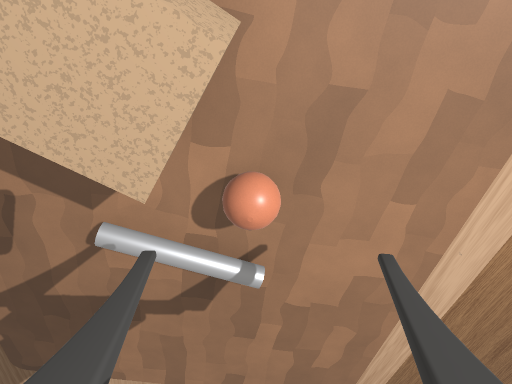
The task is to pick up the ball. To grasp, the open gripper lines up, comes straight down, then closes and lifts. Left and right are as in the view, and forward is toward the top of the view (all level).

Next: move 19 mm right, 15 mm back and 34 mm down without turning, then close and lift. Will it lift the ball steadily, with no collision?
No
